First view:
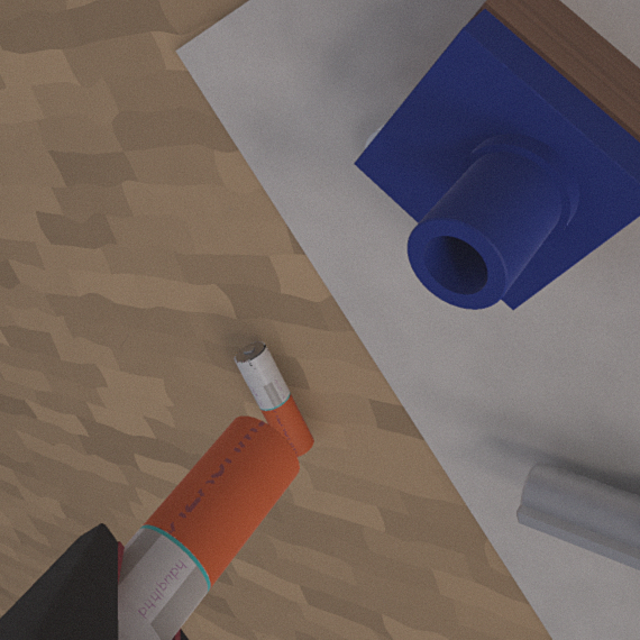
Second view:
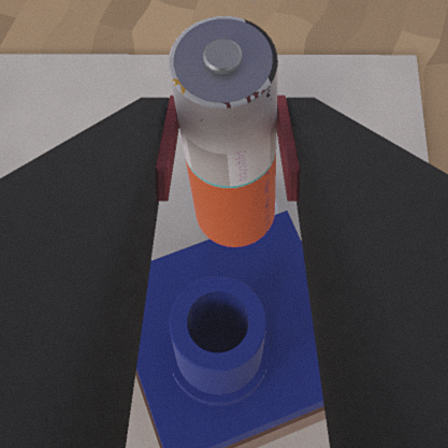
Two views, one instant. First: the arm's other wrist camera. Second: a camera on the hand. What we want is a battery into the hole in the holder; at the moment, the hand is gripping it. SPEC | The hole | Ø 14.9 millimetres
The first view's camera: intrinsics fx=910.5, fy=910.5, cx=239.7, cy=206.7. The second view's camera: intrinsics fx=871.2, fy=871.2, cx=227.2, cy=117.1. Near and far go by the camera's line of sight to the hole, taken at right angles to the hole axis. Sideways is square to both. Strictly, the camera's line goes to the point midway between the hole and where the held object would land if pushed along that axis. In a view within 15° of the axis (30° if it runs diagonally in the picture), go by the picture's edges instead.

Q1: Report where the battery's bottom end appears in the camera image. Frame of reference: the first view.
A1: [266, 445]

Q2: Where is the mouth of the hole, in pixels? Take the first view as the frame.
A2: [455, 265]

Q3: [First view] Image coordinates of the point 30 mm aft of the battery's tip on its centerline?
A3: [155, 582]

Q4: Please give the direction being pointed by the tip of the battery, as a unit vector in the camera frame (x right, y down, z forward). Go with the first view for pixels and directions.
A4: [0.59, -0.54, 0.60]

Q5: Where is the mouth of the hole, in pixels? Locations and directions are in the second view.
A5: [217, 321]

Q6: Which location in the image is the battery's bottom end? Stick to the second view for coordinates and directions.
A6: [235, 210]

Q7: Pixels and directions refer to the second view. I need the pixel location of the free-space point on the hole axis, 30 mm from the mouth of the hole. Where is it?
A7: [216, 284]

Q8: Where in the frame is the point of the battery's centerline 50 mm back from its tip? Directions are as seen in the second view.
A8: [222, 59]

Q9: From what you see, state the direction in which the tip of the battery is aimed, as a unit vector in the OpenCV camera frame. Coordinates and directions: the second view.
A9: [0.04, 0.48, 0.87]

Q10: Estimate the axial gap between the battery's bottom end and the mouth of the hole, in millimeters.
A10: 61 mm

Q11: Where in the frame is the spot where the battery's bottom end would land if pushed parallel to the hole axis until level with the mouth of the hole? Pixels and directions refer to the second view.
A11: [233, 304]

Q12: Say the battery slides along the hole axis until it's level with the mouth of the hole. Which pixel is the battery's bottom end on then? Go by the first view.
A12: [431, 255]

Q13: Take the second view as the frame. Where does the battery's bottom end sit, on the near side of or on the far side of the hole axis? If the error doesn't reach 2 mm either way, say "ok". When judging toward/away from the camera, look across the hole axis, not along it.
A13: far side

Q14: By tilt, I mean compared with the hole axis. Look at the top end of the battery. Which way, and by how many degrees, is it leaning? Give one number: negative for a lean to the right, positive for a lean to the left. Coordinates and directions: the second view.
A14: +2°

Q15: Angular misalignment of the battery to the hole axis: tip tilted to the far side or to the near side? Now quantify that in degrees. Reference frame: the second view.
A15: near side, 1 degree

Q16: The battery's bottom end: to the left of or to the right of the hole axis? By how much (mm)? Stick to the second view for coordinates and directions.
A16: right, 4 mm

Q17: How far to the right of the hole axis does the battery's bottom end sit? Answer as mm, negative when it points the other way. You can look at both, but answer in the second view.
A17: 4
